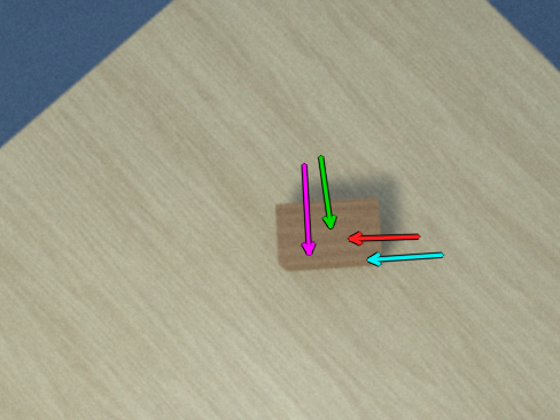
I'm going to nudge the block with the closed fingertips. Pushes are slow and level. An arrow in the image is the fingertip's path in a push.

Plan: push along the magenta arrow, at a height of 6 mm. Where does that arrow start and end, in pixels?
From (304, 165) to (309, 253)

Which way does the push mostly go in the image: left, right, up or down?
down

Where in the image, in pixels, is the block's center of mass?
(330, 236)

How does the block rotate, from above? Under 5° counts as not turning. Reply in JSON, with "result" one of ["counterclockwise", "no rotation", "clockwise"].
{"result": "counterclockwise"}
